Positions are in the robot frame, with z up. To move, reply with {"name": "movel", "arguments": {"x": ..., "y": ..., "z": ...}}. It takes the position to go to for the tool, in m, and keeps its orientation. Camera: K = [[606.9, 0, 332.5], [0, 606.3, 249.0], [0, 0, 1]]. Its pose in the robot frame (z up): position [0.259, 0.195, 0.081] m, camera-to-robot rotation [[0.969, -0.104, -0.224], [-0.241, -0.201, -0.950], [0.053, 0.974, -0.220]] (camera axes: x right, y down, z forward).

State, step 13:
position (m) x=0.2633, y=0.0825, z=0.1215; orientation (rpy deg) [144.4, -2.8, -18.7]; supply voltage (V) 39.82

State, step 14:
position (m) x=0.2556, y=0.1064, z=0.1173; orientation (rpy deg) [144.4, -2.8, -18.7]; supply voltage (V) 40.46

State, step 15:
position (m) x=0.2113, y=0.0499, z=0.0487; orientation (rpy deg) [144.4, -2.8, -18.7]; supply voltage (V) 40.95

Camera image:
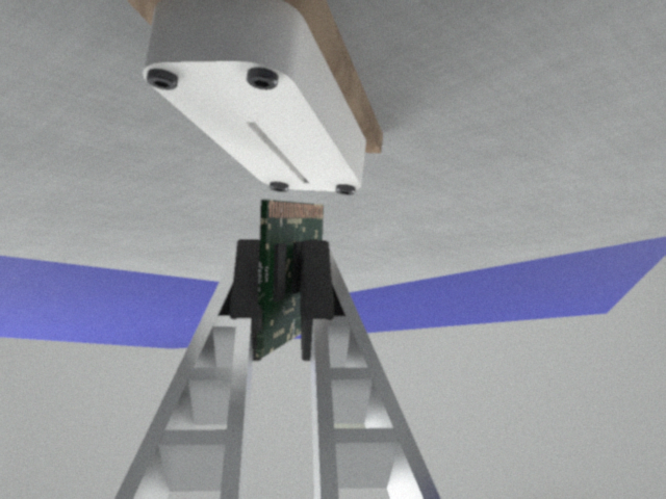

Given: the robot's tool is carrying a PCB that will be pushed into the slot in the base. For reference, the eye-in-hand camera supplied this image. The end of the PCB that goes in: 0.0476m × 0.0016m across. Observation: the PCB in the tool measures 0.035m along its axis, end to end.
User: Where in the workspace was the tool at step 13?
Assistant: x=0.2633, y=0.0825, z=0.1215
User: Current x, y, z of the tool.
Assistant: x=0.2113, y=0.0499, z=0.0487
